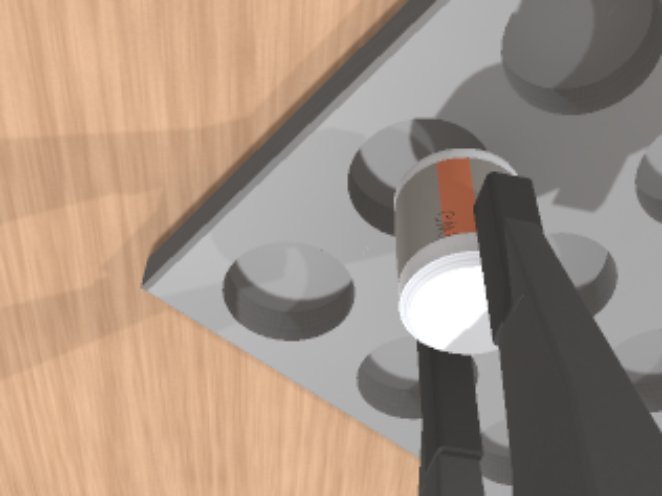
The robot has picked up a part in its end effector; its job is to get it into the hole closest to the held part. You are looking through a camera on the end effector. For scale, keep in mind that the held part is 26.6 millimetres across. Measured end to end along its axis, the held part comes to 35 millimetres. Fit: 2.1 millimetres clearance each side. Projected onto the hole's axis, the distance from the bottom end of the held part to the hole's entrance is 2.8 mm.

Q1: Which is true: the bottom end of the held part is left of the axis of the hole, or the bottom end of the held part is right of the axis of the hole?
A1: Right
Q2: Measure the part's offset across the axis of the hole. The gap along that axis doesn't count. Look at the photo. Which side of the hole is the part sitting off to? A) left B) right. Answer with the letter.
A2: B
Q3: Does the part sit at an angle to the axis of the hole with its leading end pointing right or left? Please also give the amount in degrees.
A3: Right, 1.0°
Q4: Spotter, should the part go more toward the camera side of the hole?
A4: Yes
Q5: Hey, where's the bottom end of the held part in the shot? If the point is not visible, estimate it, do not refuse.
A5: (457, 194)
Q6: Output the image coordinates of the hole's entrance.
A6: (420, 181)
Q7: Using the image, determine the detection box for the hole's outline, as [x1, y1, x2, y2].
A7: [347, 118, 493, 239]
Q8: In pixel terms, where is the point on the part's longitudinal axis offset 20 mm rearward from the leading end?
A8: (465, 259)
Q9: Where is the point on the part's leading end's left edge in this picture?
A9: (403, 202)
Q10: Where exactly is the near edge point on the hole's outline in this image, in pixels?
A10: (411, 119)
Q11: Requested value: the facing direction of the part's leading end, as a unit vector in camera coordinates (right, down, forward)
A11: [0.01, -0.69, 0.72]
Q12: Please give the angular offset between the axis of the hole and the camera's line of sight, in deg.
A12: 34.9°
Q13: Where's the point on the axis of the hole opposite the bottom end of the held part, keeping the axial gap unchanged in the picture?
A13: (421, 189)
